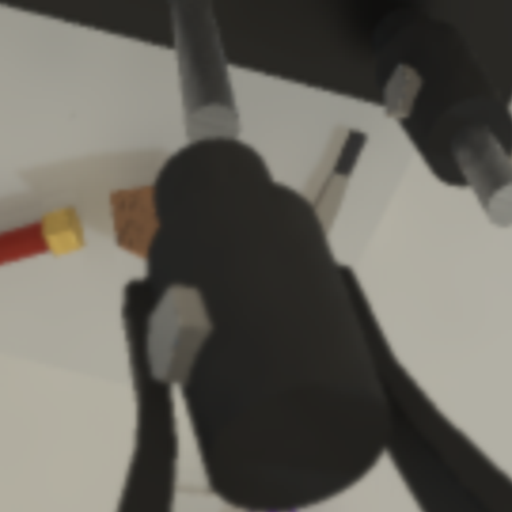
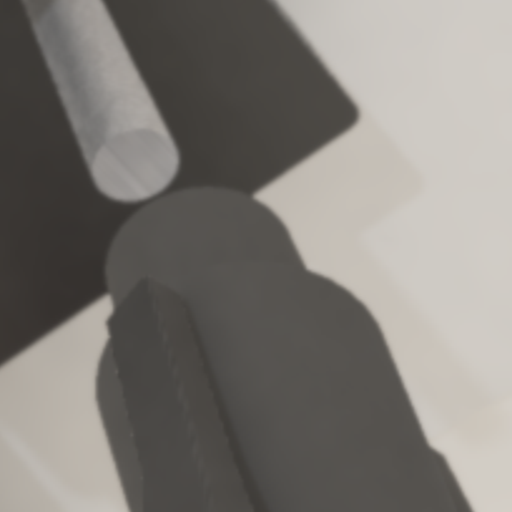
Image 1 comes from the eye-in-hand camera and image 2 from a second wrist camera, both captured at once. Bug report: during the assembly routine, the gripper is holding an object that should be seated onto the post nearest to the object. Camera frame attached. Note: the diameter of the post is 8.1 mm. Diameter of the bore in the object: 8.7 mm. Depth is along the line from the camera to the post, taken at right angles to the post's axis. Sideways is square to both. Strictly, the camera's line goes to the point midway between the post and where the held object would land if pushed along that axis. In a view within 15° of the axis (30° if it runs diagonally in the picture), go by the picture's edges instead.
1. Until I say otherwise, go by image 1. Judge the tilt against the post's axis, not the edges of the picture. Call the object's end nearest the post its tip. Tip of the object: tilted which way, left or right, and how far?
7° to the left
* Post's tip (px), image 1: x=213, y=129
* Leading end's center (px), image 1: x=211, y=189
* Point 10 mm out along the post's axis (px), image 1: x=218, y=164
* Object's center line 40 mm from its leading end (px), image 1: x=285, y=403
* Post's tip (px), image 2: x=135, y=165
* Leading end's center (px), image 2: x=199, y=266
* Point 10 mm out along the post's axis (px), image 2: x=164, y=230
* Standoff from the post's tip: 15 mm
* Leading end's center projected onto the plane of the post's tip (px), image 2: x=152, y=165
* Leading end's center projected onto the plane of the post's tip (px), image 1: x=203, y=134

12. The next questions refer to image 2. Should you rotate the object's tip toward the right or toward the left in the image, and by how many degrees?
Toward the left, 3°

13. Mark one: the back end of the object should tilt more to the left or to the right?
right
